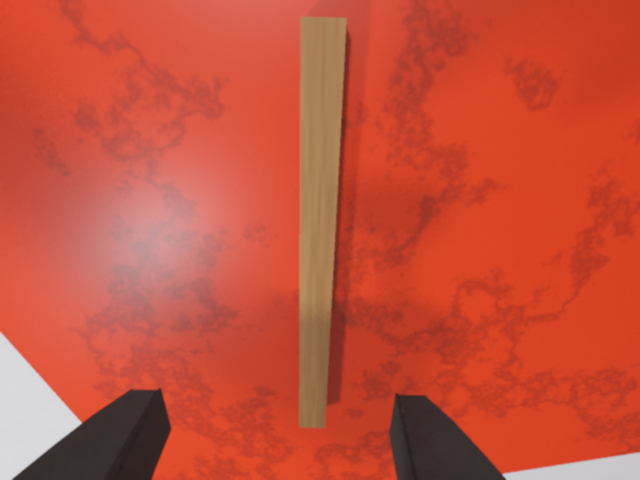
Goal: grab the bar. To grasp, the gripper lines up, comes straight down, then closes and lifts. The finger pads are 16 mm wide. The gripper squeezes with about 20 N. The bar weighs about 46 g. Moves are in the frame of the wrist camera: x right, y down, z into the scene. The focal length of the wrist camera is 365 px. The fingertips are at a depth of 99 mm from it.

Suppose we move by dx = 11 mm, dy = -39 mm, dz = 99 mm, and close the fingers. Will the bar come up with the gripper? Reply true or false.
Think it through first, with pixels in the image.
Open fingertips: [263, 251] and [376, 254]
Their height above the table: 11 mm
Way in: clear.
The fingers overlap it by 7 mm from their tips.
Width at the pads: 17 mm
Once gripped, the pads press on it head-on.
Weight: about 46 g
Center of mass: [316, 271], 14 mm horizontally from the middle of where it's gripped
The pads can hold that.
Answer: true

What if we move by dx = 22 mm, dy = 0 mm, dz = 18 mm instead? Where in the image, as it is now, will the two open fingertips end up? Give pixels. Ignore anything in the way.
[258, 384] and [449, 388]

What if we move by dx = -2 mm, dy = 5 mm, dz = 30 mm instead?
[196, 385] and [369, 388]
